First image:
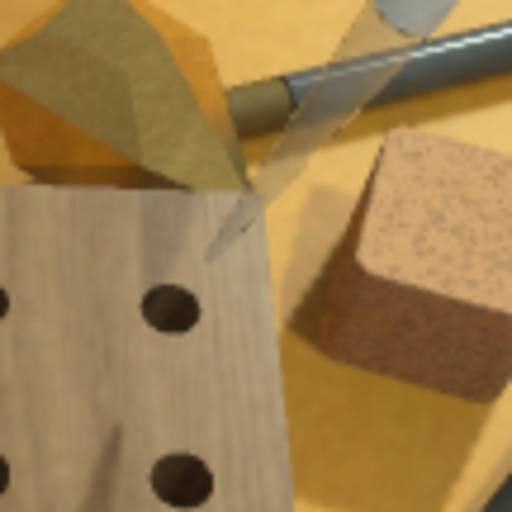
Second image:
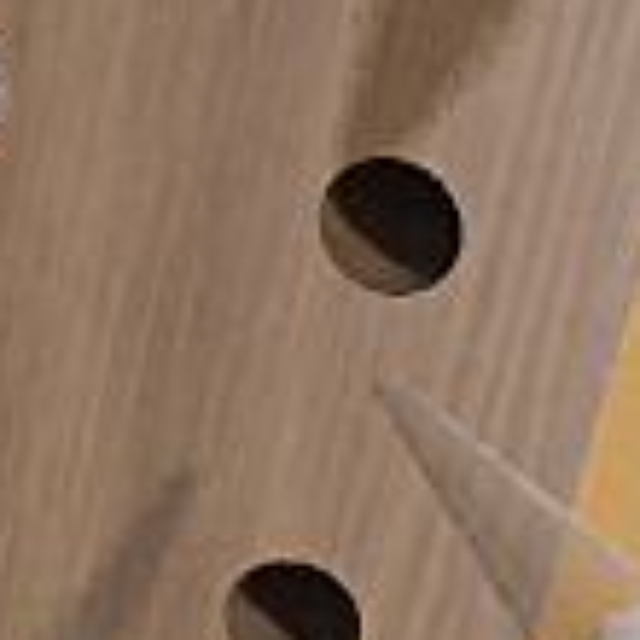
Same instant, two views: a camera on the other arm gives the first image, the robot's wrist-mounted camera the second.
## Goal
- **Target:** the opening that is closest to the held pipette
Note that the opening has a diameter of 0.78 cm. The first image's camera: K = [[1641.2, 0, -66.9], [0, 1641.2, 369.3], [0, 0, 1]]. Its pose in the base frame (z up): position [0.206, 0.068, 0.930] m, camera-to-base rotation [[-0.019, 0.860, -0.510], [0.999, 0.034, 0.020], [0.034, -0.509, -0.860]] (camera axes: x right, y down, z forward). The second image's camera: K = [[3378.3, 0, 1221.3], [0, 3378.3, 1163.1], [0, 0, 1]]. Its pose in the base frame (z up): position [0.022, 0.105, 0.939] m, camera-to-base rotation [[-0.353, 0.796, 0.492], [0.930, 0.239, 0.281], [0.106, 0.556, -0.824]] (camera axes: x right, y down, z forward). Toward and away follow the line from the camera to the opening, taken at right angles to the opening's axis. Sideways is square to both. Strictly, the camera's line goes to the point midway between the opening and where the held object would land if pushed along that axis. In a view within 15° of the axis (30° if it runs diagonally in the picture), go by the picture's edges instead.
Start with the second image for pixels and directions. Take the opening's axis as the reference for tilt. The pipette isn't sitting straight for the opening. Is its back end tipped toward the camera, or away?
Toward

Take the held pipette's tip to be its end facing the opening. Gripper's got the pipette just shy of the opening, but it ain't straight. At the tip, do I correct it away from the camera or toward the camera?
Toward

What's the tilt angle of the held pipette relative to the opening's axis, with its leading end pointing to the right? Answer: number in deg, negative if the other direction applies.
-20

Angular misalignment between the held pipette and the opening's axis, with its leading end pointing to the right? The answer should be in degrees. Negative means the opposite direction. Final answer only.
-20

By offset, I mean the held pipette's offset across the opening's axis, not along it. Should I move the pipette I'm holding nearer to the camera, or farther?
I should move it nearer.

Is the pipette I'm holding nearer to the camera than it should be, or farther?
It's farther than it should be.

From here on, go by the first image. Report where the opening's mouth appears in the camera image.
(170, 309)

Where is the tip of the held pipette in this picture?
(207, 259)

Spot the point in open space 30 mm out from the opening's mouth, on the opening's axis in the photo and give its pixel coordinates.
(212, 167)

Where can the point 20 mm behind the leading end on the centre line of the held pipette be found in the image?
(296, 147)

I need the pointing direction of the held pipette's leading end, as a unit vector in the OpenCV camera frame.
[-0.38, 0.58, 0.72]

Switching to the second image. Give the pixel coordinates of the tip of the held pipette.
(386, 386)

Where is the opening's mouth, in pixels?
(390, 227)

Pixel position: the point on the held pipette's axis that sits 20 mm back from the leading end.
(504, 519)

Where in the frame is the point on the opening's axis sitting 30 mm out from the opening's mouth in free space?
(330, 432)

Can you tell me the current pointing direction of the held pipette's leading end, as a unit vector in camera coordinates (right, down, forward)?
[-0.47, -0.49, 0.74]

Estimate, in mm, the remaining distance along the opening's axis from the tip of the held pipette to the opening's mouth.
15.5 mm

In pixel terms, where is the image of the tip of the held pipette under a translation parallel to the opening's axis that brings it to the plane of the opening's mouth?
(413, 284)

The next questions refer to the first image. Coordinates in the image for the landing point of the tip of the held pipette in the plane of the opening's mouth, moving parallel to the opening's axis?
(186, 327)

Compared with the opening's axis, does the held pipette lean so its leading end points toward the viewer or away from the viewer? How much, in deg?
Toward, 14 degrees
